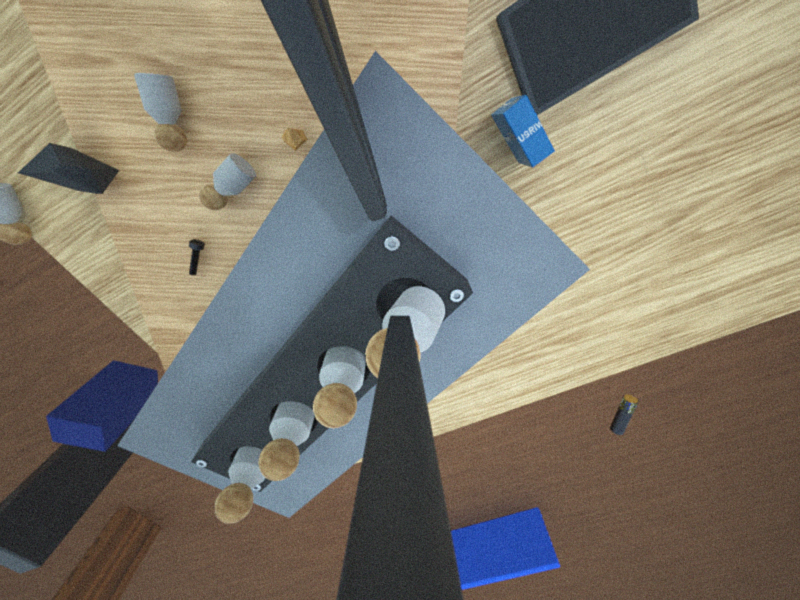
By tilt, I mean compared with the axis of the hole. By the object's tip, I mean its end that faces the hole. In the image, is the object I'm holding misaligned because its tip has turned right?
Yes

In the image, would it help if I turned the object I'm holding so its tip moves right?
No

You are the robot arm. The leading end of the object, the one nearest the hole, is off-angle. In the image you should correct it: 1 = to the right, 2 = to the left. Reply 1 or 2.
2

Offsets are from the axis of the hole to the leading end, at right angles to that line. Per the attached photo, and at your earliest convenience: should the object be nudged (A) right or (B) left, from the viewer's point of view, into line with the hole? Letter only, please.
B

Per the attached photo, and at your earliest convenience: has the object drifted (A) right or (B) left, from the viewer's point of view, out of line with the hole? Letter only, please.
A
